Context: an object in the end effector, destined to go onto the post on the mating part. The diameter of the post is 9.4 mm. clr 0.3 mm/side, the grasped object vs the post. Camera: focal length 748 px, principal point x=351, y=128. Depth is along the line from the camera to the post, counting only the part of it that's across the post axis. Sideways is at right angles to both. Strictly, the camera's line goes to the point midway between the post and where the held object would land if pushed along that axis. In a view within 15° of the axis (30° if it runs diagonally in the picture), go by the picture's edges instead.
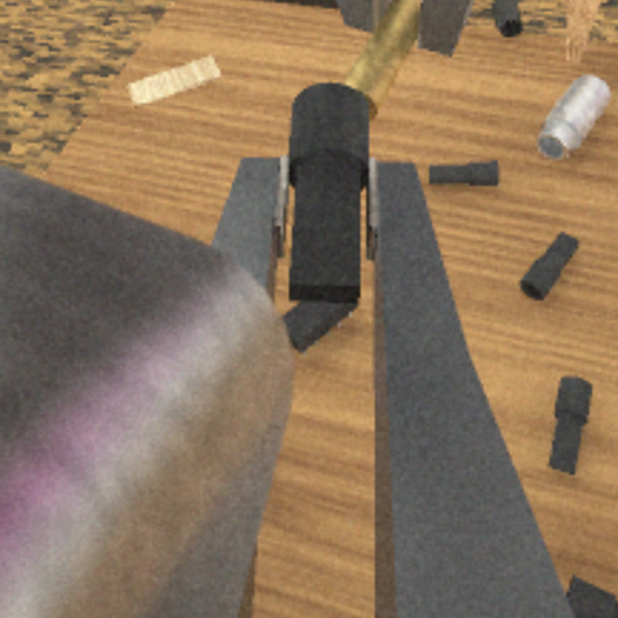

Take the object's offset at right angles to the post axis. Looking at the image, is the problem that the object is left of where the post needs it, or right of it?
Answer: It's left of it.

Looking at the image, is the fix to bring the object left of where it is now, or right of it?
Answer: The fix is to bring it right.

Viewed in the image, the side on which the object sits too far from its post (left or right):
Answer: Left

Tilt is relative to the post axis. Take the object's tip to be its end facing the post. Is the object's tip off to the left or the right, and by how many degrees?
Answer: The left, 21°

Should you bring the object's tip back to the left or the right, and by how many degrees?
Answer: The right, 21°
